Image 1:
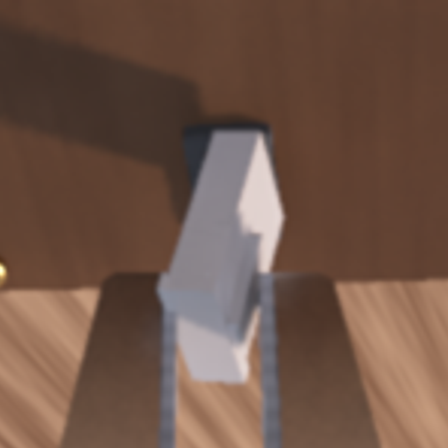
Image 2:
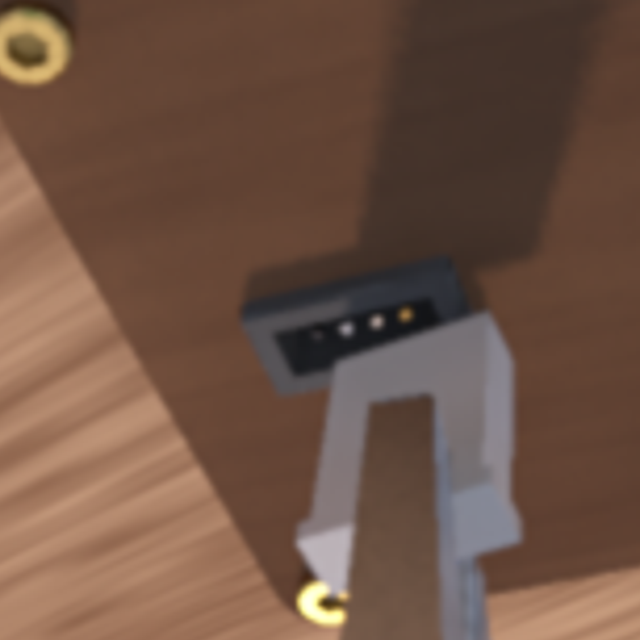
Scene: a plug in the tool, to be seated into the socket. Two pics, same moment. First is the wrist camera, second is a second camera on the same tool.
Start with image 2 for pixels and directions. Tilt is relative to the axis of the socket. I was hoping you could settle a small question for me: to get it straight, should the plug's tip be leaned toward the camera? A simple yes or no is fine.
Yes
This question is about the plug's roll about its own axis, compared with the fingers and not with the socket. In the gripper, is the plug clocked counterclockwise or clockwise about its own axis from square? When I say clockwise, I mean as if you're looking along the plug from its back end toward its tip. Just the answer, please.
Counterclockwise
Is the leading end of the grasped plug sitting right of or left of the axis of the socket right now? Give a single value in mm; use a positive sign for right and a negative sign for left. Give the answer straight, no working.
5
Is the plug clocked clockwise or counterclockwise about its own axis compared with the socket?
Counterclockwise
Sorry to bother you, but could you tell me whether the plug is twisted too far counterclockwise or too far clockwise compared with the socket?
Counterclockwise
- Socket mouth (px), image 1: [233, 192]
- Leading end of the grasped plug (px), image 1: [250, 173]
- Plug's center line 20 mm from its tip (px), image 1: [207, 320]
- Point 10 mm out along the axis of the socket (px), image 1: [229, 261]
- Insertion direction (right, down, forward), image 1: [0.06, -0.76, 0.65]
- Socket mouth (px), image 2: [360, 338]
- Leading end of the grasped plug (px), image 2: [424, 359]
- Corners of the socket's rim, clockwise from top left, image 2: [271, 333], [431, 296], [450, 343], [294, 378]
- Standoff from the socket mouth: 2 mm
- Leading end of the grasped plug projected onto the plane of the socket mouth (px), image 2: [424, 346]
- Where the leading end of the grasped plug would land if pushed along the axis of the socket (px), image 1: [250, 163]
